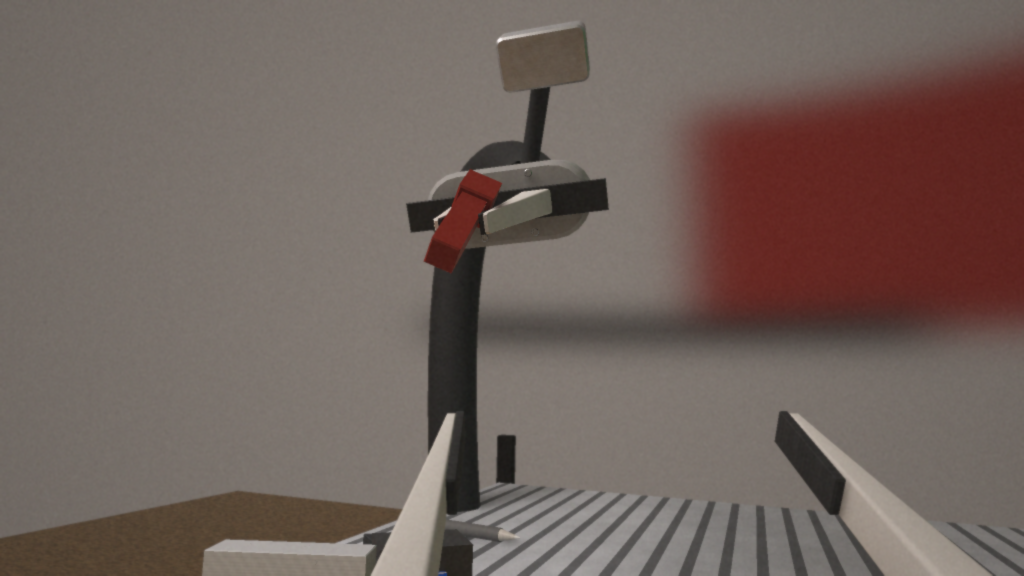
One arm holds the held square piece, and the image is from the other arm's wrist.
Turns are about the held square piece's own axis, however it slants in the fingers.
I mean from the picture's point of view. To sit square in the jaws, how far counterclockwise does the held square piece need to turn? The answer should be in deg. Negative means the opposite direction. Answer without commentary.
31
